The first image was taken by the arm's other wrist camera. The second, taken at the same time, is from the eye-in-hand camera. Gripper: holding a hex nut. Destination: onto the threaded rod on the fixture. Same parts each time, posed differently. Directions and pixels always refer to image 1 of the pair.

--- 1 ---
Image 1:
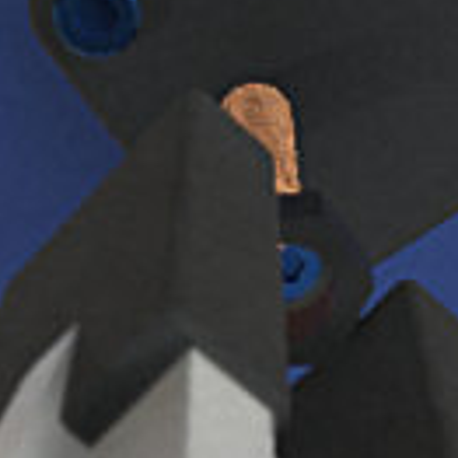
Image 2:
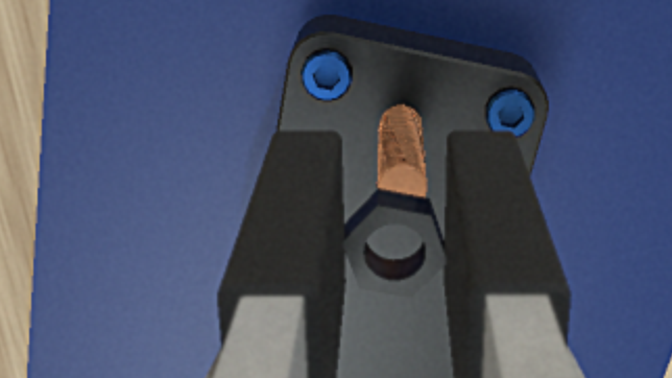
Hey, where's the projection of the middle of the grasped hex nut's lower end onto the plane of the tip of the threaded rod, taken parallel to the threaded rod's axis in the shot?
(278, 212)

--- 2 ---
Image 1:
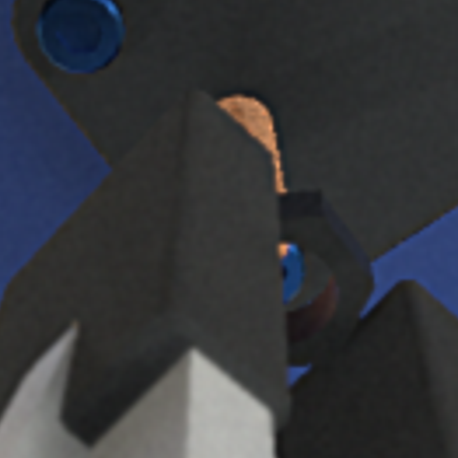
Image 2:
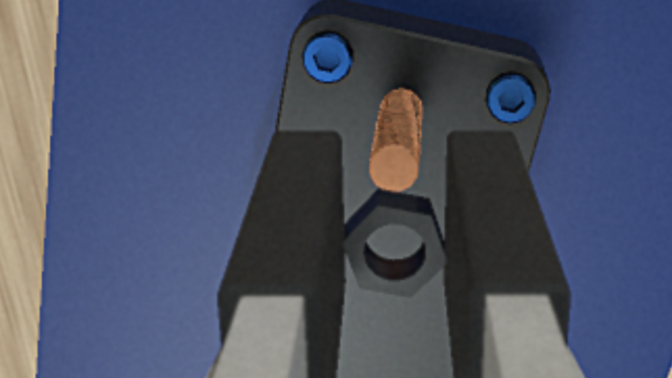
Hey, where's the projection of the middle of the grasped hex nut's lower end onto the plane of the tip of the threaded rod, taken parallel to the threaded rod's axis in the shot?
(272, 201)

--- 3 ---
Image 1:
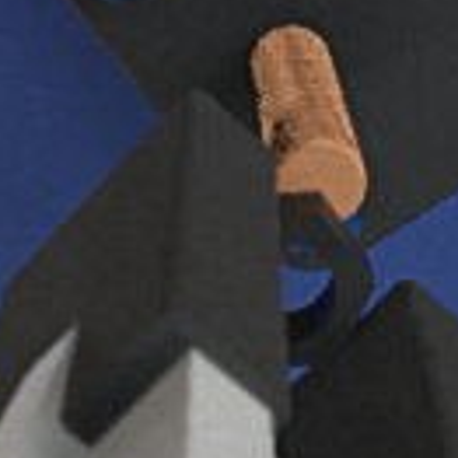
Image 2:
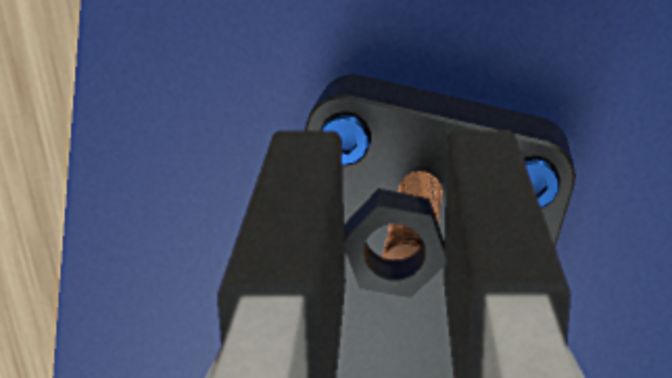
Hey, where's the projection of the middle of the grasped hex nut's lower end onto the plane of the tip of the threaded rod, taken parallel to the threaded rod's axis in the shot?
(279, 251)

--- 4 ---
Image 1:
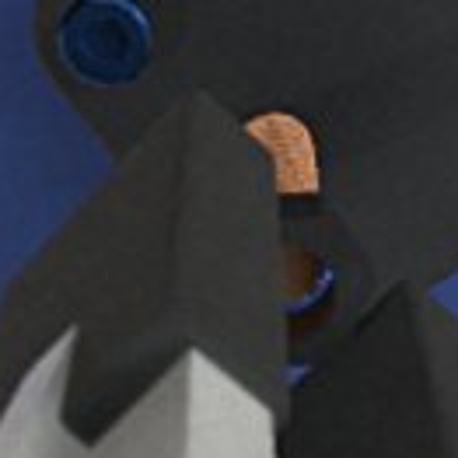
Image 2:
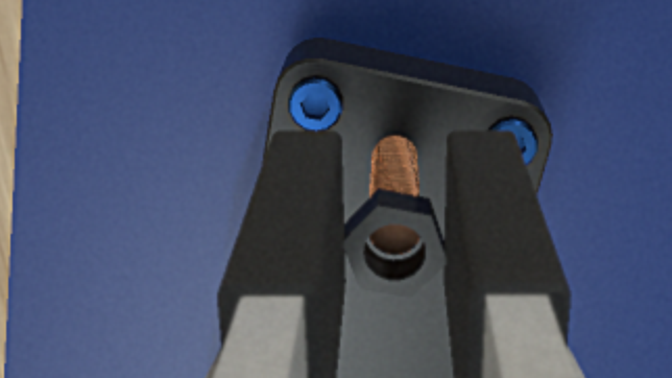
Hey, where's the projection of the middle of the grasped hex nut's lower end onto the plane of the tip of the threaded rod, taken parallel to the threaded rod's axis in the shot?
(281, 263)

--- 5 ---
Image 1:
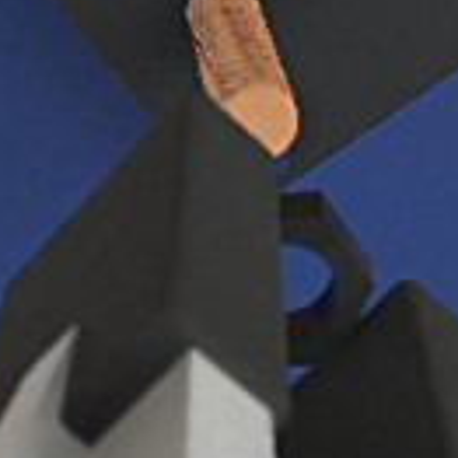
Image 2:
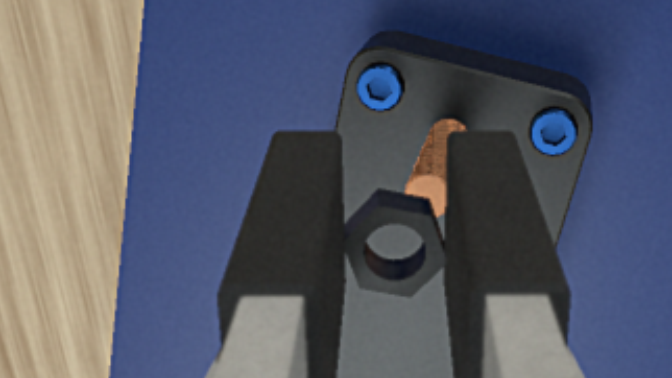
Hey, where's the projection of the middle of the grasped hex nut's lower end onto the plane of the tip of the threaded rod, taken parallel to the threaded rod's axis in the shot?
(251, 158)
